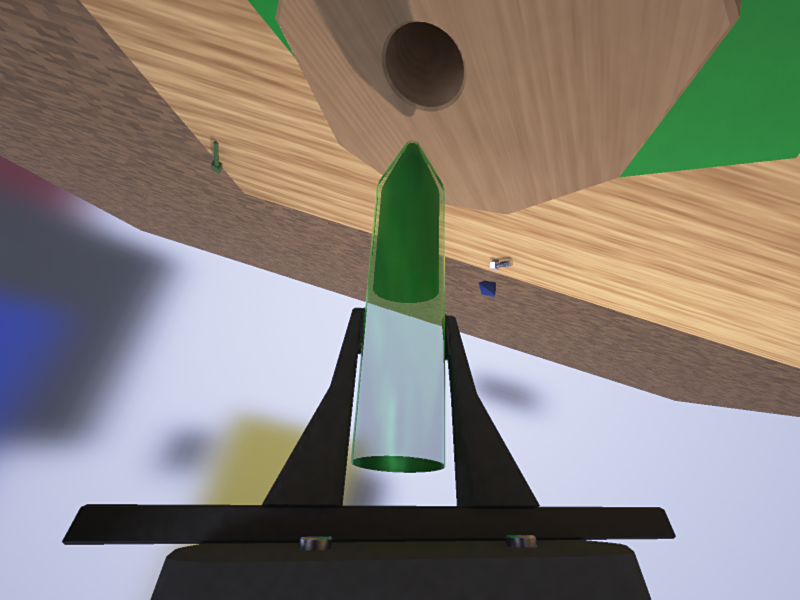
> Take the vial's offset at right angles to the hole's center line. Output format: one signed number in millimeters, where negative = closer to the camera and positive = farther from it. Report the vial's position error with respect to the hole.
22.4
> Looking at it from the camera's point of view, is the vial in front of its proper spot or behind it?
behind
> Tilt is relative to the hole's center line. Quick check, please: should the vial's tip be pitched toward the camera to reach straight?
Yes
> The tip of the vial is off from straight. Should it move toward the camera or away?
toward
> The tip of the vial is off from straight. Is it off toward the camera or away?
away
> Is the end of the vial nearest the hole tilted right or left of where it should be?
left
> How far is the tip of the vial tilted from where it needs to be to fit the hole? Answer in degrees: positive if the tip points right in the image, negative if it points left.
-12°
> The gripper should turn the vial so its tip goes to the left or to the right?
So the tip goes to the right.
